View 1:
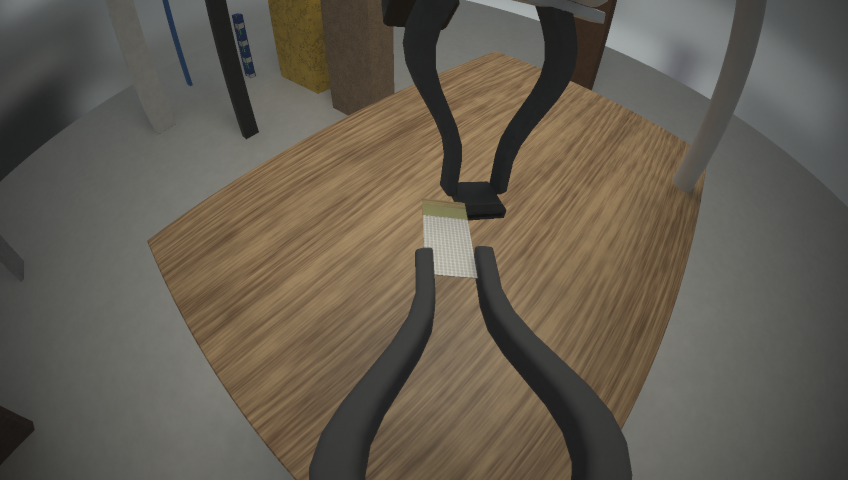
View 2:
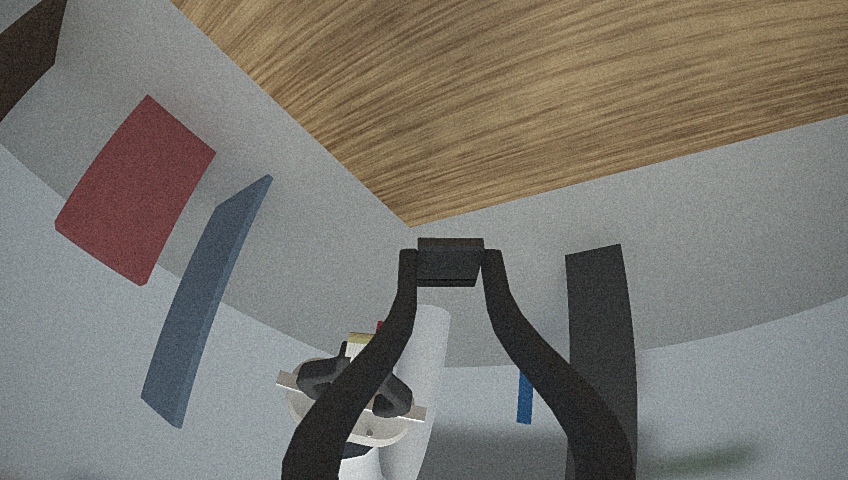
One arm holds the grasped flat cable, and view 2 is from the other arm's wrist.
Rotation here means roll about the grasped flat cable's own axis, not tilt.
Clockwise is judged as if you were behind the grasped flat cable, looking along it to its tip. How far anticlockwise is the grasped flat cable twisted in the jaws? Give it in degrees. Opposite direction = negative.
-10
